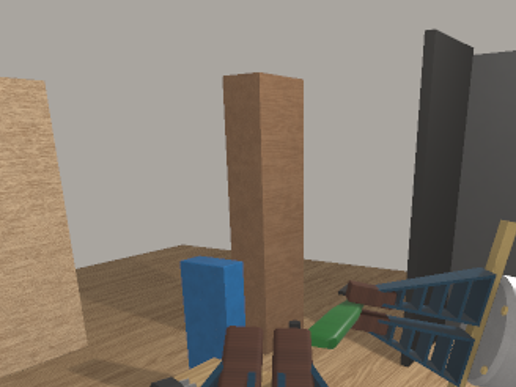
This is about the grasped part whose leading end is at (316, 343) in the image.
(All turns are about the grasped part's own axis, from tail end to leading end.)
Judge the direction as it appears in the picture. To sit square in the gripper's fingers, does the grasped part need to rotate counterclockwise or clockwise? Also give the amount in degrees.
Clockwise, 6.6 degrees
